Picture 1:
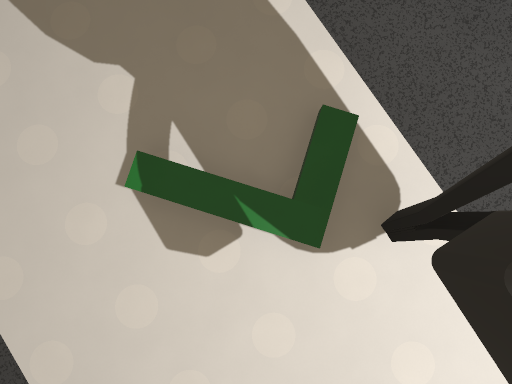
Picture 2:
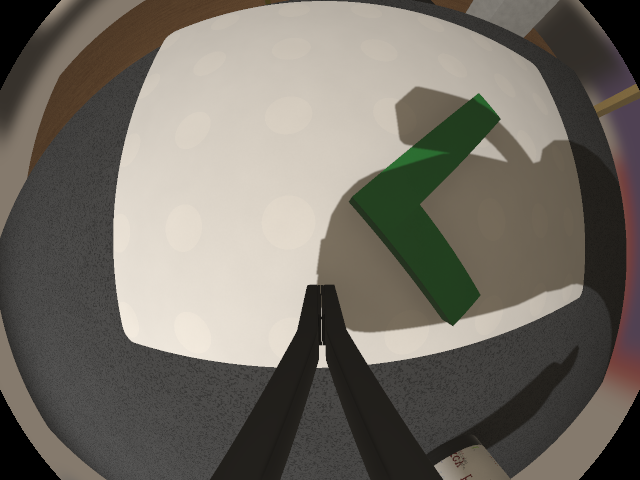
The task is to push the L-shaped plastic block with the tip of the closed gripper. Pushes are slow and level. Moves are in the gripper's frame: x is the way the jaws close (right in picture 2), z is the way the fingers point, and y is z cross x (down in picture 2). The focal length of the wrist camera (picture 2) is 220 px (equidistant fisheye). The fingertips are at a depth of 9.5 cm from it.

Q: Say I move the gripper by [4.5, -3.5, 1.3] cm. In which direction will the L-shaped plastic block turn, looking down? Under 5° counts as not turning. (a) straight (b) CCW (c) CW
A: a

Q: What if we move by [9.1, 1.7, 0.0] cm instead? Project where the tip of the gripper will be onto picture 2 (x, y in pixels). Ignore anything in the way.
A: [477, 310]
